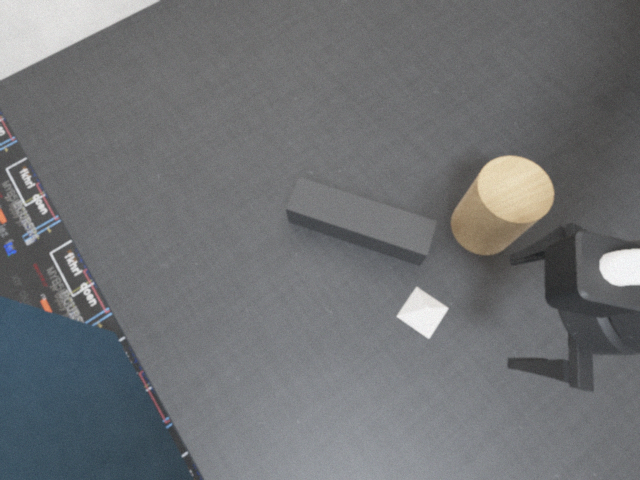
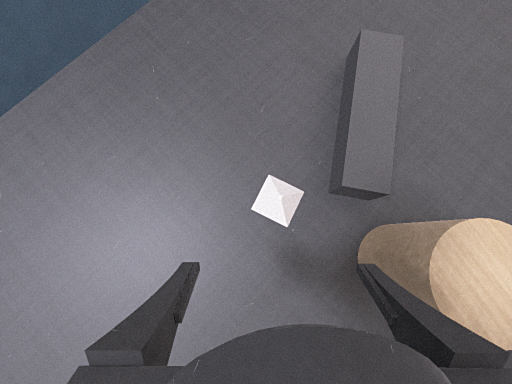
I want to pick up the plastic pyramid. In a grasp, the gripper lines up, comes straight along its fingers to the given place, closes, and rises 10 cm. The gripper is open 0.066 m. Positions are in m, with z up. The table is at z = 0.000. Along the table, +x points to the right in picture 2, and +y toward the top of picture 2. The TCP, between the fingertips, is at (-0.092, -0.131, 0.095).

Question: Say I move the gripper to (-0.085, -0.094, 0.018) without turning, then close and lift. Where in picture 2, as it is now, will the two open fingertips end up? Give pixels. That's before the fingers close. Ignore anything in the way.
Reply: (234, 203) and (319, 204)

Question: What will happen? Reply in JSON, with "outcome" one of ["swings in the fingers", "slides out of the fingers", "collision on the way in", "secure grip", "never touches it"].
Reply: {"outcome": "never touches it"}

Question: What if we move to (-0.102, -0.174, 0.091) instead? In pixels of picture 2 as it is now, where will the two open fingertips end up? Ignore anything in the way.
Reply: (174, 374) and (337, 375)

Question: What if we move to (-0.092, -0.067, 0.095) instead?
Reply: (205, 125) and (345, 126)
